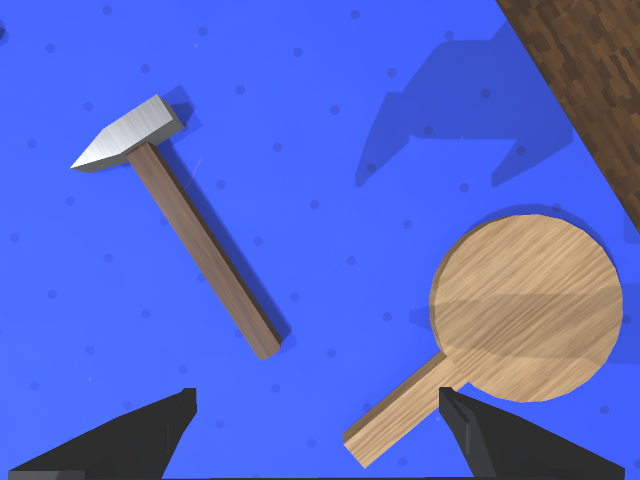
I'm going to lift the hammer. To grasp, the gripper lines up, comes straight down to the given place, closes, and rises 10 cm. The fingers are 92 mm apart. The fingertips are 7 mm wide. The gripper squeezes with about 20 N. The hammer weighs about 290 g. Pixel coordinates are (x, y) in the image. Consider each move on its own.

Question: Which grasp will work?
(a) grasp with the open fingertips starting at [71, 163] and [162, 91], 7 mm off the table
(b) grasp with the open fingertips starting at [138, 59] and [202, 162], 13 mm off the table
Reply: (b)

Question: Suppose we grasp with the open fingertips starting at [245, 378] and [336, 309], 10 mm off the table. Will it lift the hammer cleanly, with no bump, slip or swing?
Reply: No

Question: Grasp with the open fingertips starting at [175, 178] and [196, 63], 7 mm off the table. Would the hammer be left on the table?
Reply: Yes

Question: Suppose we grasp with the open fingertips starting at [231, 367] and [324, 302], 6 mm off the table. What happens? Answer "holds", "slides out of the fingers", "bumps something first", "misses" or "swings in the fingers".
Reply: swings in the fingers

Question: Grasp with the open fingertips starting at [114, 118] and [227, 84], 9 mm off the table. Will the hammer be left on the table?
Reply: Yes.

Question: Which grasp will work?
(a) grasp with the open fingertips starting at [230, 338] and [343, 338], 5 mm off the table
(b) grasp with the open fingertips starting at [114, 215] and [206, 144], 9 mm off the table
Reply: (b)
